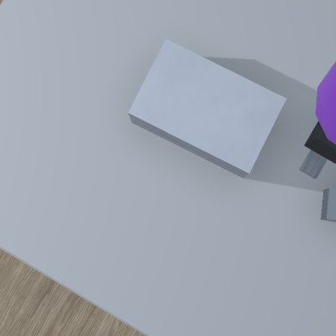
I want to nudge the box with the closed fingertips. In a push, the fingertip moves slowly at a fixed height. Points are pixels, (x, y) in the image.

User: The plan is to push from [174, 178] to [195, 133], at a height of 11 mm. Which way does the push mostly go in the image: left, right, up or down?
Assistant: up

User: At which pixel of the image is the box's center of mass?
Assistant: [205, 111]

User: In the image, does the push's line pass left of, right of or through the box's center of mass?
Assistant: Through it

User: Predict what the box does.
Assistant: It slides along with almost no turn.
